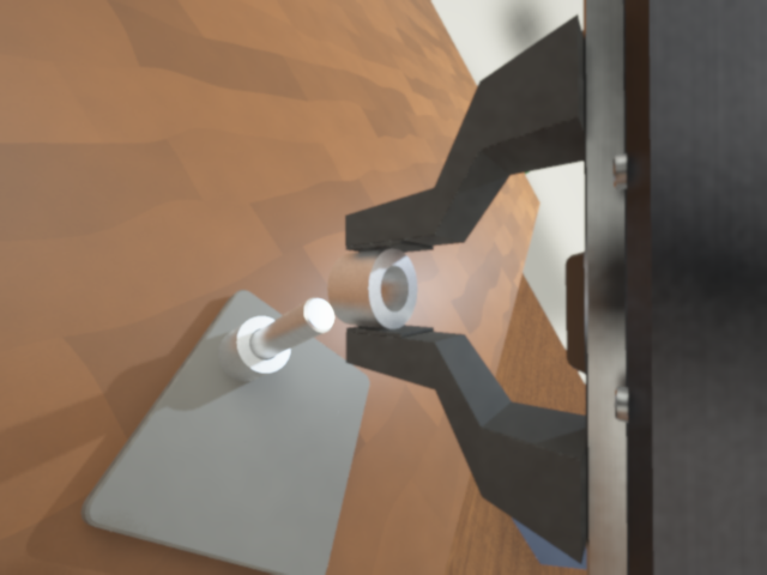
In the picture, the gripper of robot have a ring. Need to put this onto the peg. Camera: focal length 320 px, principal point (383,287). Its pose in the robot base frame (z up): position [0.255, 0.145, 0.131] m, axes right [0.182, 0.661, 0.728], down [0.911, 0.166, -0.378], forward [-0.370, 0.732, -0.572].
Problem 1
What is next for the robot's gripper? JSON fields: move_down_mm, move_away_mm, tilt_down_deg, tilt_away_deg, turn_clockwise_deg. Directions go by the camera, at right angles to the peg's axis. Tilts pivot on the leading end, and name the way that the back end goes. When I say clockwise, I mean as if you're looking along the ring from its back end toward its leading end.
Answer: {"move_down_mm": 1.8, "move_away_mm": -3.3, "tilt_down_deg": -20, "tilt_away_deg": 8, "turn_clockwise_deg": 0}

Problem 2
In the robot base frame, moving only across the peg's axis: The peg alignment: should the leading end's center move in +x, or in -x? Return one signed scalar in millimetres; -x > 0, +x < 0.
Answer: -3.2

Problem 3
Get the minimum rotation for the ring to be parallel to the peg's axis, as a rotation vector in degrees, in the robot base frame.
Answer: [3, -22, 0]

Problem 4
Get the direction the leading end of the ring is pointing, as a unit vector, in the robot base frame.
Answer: [-0.37, -0.05, -0.93]

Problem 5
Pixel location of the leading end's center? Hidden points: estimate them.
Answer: (354,288)

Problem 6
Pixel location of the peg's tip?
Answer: (321,313)

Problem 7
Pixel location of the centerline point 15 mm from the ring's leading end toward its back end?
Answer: (394,288)

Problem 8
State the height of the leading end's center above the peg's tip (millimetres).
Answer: 13.9 mm

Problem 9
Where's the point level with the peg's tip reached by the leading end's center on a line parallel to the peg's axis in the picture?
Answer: (325,305)

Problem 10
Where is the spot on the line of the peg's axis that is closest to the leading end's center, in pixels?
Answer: (350,297)

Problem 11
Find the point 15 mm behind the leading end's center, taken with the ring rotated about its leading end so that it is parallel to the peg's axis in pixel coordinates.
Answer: (391,268)
